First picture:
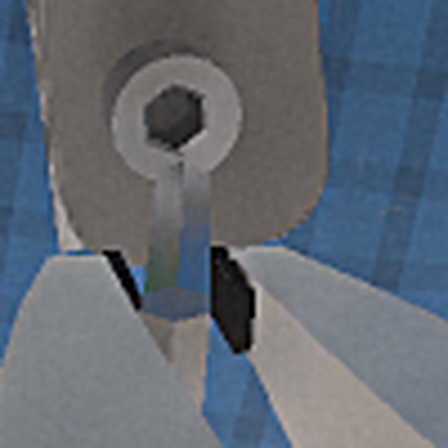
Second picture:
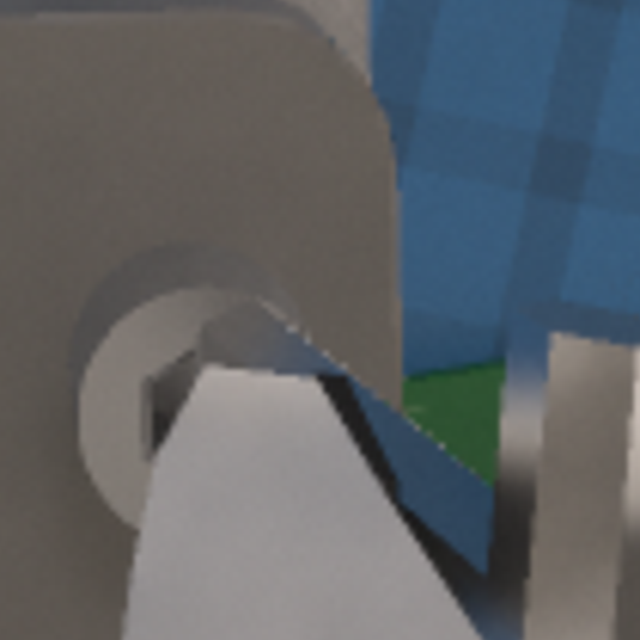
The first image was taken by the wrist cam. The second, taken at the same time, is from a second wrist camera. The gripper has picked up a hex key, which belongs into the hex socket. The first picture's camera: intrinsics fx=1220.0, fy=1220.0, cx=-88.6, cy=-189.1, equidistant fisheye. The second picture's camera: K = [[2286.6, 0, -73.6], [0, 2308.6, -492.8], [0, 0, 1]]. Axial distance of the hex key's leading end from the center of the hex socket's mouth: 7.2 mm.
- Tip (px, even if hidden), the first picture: (182, 186)
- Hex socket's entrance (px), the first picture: (177, 120)
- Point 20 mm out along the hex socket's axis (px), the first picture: (215, 167)
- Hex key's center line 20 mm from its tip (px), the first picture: (178, 252)
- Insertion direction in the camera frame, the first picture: [0.00, -0.02, 1.00]
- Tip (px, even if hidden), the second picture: (243, 356)
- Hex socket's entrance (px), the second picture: (207, 418)
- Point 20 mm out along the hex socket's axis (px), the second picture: (249, 550)
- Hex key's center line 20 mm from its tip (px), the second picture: (379, 474)
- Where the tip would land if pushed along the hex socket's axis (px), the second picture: (228, 318)
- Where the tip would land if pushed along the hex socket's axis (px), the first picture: (170, 168)
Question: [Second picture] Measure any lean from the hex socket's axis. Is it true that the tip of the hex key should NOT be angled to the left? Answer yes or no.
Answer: yes
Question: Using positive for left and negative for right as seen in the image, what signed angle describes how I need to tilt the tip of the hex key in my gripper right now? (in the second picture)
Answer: -13°
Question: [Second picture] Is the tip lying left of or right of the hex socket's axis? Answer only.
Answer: Right
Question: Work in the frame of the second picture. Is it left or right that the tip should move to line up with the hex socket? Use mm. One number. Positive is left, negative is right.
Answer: +3.5
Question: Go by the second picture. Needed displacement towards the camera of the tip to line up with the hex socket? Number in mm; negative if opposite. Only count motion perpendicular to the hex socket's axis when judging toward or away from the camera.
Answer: -5.6
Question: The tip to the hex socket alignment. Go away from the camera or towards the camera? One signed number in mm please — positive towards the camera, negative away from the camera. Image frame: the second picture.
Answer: -5.6
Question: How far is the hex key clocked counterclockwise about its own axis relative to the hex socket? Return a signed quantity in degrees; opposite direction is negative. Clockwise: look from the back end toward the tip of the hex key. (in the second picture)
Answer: -8
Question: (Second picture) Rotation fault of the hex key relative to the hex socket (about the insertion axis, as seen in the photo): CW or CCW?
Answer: CW
